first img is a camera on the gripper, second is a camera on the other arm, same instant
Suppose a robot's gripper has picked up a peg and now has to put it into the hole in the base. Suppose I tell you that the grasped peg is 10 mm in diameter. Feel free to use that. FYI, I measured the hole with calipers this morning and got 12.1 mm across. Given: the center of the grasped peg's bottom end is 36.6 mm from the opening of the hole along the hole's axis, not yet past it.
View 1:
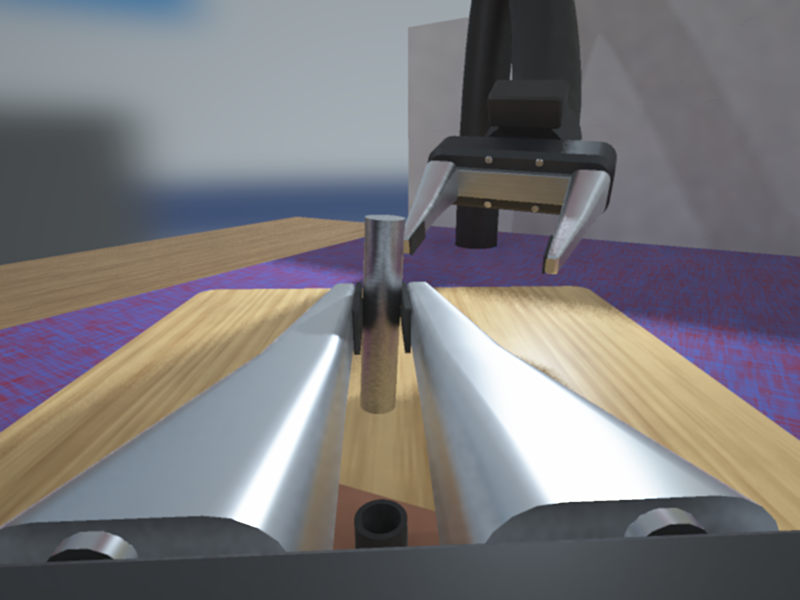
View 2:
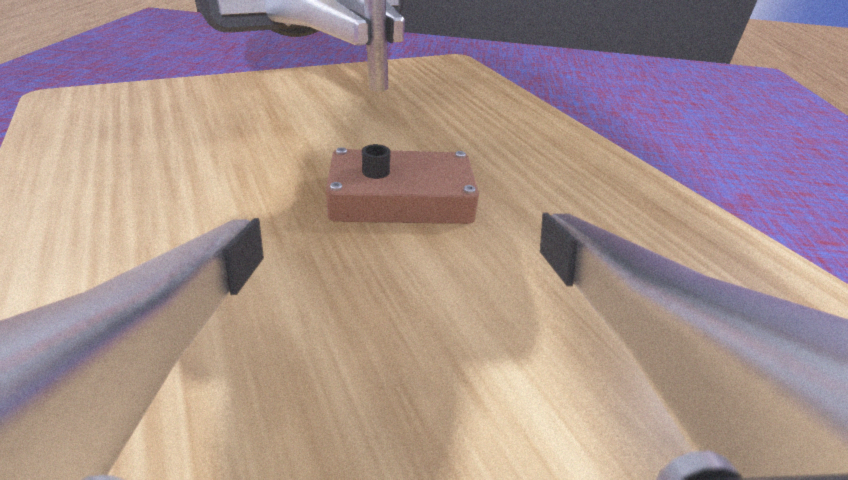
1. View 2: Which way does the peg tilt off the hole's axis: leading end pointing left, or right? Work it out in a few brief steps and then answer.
Leading end at (378, 87)
30 mm back along its center line: (375, 25)
If it were straight, that would be at (379, 25)
The difference has a component of 3.5 px left
At about 2.14 px/mm, that's 3.5 / 2.14 = 1.6 mm
Its top leans asin(1.6 / 30) = 3° that way, so its leading end points right
So: Right

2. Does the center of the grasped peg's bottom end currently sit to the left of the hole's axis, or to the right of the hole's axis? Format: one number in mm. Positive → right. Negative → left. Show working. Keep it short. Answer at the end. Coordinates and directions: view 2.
Leading end at (378, 87), hole at (376, 150)
Gap along the axis ≈ 36.6 mm
Pushed straight in, it lands at (378, 152)
Its miss has a component of 2.0 px right
Scale that way ≈ 1.82 px/mm
Offset = 2.0 / 1.82 = 1.1 mm
So: +1.1

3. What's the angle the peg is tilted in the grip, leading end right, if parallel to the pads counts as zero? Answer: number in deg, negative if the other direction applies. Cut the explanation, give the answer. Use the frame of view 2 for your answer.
+3

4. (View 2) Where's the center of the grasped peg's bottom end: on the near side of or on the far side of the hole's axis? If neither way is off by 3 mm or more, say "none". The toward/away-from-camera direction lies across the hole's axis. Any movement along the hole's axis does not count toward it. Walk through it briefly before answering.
View 2: leading end at (378, 87), hole at (376, 150)
View 1: leading end at (377, 404), hole at (380, 518)
Let g be the gap along the axis, d the offset away from view 2's camera, and s the offset to the right in view 2
s ≈ 1.1 mm
In view 2 it looks 31.5 mm out along the axis: 0.89 g + 0.46 d = 31.5
In view 1 it looks 28.6 mm out along the axis: 0.74 g - 0.61 d + 0.29 s = 28.6
Solving: g = 36.5 mm, d = -2.1 mm
So: none

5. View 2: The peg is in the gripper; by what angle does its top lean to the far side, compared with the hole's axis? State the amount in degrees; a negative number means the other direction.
-1
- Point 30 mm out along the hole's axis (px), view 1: (378, 430)
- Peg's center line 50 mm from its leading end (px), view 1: (384, 225)
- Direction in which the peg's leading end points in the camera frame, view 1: [-0.05, 0.95, 0.29]
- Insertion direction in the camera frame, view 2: [-0.06, 0.80, 0.60]
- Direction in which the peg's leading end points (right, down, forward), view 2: [-0.01, 0.79, 0.62]
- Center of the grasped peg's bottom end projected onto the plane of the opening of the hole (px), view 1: (380, 511)

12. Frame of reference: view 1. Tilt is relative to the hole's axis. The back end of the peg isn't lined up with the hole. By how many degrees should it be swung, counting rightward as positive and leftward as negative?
-3°

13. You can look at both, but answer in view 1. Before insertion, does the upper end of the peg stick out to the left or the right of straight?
right

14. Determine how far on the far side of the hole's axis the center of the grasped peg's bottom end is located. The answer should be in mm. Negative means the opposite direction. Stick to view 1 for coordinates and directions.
+2.5

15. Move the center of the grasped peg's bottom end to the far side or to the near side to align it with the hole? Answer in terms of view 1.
Near side
